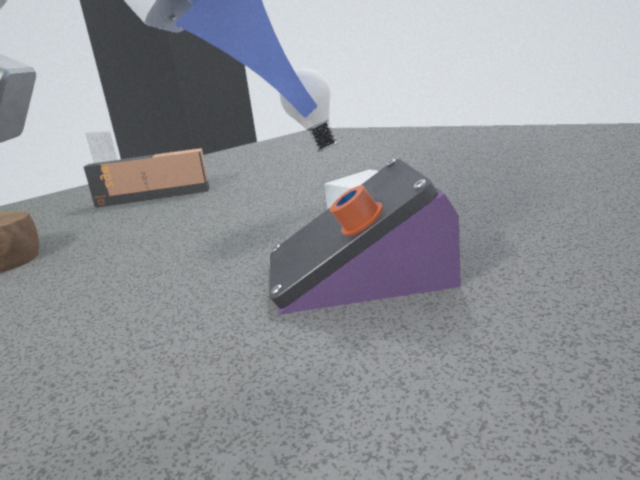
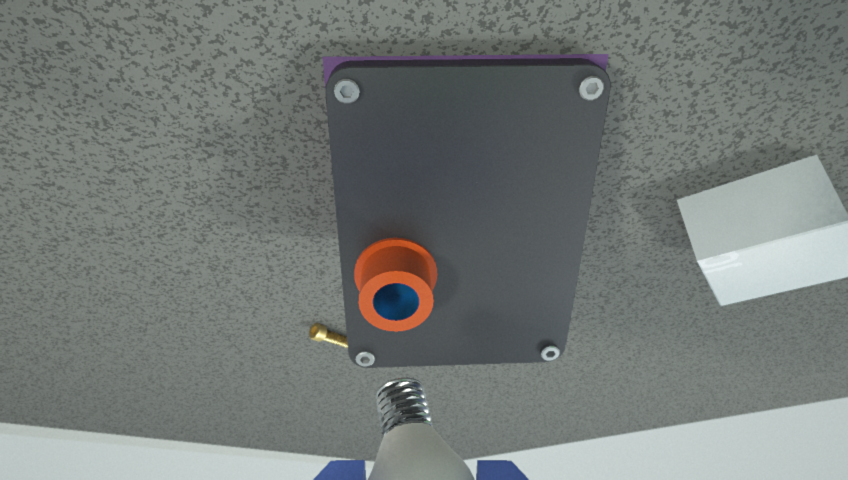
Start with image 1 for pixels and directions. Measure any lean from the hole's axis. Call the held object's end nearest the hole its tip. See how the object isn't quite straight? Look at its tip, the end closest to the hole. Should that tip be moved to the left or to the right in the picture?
Right
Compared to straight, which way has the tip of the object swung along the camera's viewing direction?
Toward the camera
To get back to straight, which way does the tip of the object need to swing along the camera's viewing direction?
Away from the camera
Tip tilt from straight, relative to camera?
9° toward the camera.
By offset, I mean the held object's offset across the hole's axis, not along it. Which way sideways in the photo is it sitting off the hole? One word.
right
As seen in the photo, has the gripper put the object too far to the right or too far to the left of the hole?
It has put it too far to the right.
